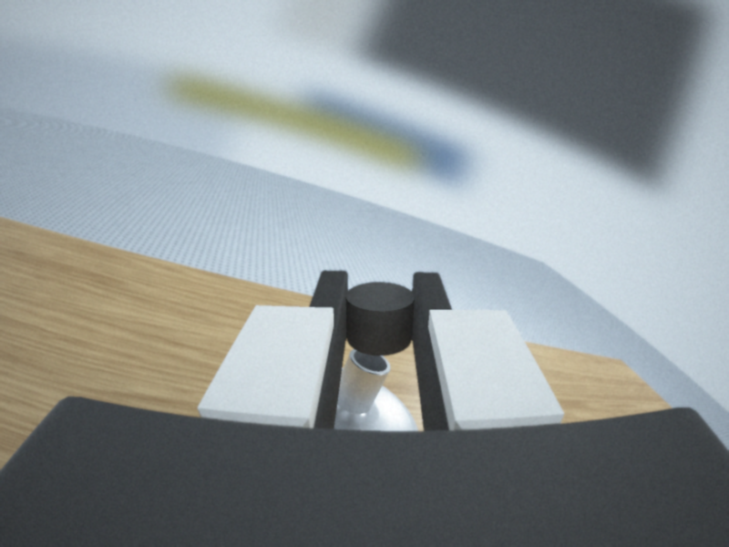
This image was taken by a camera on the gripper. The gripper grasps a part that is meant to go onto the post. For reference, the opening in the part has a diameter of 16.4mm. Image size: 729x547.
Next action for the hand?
Tilt the part's rear end 19° right and 6° away from the camera, pivoting on its lower end. Shift the part 3.3 mm away from the camera. Then guide it straight on.
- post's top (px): (370, 360)
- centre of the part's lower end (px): (379, 338)
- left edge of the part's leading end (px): (348, 334)
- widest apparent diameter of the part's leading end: 65 px
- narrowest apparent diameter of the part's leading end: 34 px
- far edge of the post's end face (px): (374, 350)
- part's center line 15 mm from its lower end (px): (380, 296)
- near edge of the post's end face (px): (365, 370)
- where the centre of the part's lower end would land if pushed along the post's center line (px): (367, 364)
